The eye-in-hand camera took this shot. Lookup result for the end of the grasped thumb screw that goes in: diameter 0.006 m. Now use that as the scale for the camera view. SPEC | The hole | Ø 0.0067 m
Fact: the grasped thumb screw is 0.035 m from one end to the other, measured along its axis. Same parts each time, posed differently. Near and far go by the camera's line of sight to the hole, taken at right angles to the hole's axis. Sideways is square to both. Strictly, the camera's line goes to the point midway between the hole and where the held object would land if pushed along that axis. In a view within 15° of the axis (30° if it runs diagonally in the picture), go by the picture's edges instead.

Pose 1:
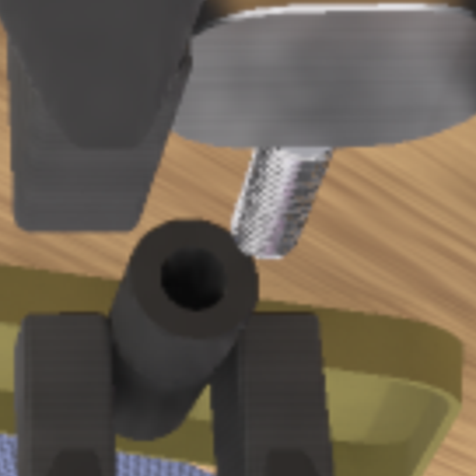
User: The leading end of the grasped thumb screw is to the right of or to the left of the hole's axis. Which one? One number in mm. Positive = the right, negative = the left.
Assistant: 3.6
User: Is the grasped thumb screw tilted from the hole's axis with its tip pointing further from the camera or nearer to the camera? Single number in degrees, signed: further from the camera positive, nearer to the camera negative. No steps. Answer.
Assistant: -5
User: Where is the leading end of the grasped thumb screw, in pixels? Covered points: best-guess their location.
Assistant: [264, 230]
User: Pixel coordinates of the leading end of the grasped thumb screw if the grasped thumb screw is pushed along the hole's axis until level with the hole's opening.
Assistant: [220, 308]
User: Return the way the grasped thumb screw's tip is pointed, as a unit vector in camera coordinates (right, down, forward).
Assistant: [0.02, 0.54, 0.84]

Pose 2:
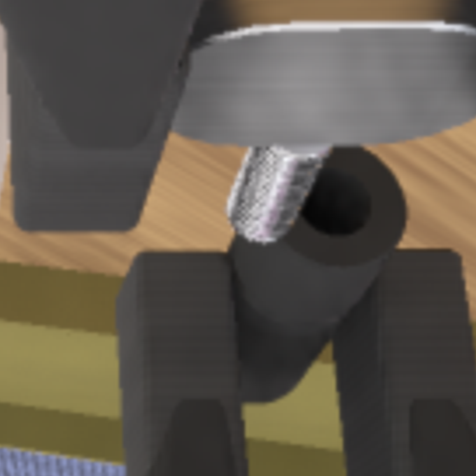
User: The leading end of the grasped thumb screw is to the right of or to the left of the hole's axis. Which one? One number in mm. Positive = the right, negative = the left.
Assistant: -5.2
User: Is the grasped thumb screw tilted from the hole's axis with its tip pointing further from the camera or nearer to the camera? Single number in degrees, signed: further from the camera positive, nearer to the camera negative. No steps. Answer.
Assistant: 0
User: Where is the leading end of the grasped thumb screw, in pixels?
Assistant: [259, 212]
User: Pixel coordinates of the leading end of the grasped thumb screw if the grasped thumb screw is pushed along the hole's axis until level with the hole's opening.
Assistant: [252, 226]
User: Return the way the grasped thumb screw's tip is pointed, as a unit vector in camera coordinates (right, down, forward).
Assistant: [0.01, 0.47, 0.88]

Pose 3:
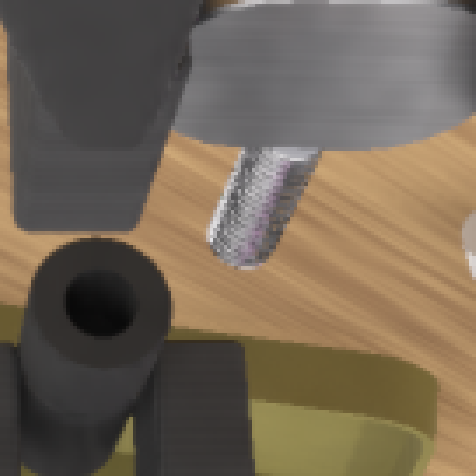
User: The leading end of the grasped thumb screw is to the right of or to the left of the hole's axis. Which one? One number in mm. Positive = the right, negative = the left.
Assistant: 9.1
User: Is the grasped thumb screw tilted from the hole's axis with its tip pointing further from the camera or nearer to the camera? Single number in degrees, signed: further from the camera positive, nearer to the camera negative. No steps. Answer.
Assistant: -9
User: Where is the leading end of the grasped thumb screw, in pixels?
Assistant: [240, 240]
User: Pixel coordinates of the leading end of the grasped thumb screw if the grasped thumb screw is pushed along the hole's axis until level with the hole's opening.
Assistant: [219, 281]
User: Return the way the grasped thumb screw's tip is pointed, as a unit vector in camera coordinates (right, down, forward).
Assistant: [-0.06, 0.58, 0.81]

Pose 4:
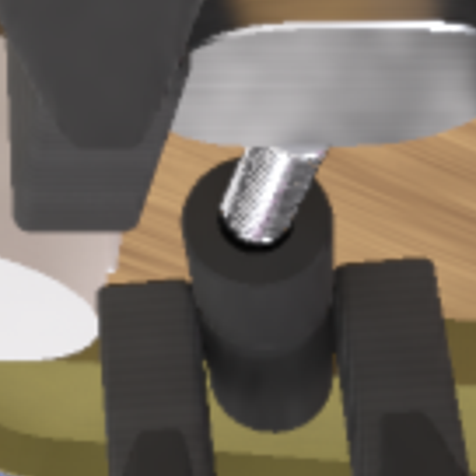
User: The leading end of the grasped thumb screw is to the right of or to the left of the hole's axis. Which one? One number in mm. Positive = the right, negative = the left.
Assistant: 0.0
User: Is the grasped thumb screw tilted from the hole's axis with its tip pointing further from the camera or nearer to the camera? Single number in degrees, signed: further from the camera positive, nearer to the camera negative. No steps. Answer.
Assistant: 2
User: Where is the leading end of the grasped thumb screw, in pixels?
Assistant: [255, 212]
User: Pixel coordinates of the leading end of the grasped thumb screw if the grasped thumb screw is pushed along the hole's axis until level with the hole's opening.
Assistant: [256, 222]
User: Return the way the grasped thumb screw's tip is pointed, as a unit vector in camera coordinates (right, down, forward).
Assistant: [0.00, 0.47, 0.88]

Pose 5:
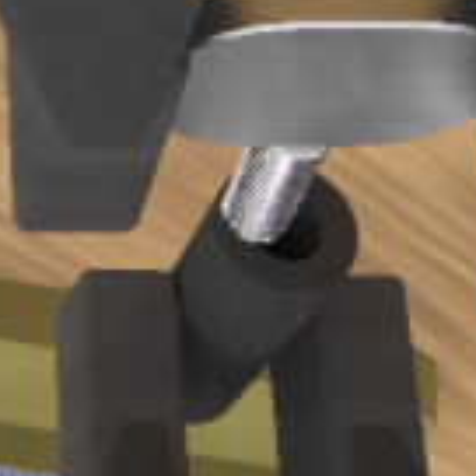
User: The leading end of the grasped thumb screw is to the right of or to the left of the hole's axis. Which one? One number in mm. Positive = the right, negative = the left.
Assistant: -3.5
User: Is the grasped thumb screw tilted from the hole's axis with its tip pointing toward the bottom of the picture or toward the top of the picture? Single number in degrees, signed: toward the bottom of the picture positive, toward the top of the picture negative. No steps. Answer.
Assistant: 0
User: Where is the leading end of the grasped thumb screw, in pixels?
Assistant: [255, 212]
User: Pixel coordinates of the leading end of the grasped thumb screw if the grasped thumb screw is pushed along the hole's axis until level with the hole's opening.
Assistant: [247, 225]
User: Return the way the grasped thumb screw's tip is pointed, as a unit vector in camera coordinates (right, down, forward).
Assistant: [0.00, 0.47, 0.88]

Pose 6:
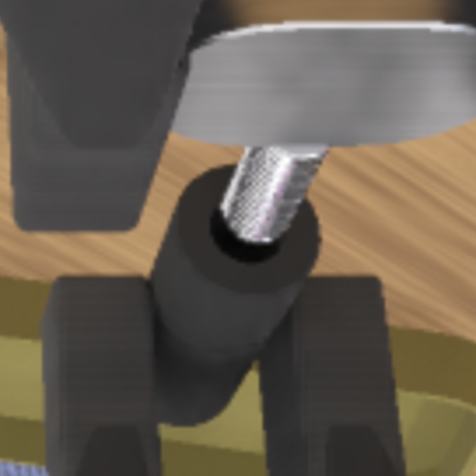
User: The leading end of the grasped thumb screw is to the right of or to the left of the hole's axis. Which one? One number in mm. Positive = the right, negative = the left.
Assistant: 0.0
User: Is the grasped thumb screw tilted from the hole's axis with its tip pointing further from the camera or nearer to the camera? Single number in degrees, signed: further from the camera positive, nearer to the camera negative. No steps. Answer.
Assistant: 0
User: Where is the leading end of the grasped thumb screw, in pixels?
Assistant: [255, 212]
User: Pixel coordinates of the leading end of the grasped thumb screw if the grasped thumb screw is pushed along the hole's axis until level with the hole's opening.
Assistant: [247, 228]
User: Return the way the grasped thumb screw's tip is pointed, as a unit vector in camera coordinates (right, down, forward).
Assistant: [0.00, 0.47, 0.88]

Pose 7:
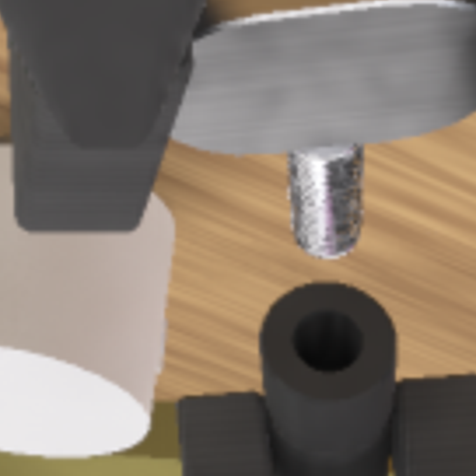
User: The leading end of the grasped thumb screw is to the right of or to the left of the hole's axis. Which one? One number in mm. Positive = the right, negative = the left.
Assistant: 0.0
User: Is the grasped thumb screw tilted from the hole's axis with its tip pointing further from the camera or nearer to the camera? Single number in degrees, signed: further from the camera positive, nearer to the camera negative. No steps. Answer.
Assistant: 0
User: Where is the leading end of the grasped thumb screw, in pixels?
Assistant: [326, 229]
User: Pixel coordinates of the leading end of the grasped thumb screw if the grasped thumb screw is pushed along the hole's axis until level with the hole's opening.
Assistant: [327, 340]
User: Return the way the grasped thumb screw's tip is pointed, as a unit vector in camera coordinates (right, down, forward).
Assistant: [0.22, 0.53, 0.82]

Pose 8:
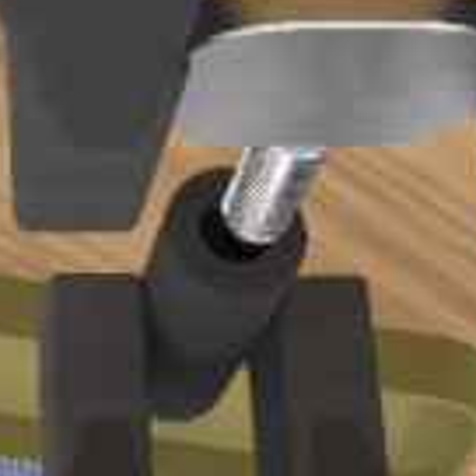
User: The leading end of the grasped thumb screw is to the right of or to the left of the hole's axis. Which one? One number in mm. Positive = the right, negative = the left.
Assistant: 0.9
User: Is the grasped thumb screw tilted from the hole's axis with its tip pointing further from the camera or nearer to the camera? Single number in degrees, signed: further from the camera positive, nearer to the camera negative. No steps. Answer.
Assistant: 0
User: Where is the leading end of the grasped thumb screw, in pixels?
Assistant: [255, 212]
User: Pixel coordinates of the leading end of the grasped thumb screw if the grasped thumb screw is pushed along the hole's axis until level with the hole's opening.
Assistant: [237, 248]
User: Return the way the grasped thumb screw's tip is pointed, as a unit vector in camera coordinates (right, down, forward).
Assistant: [0.00, 0.47, 0.88]
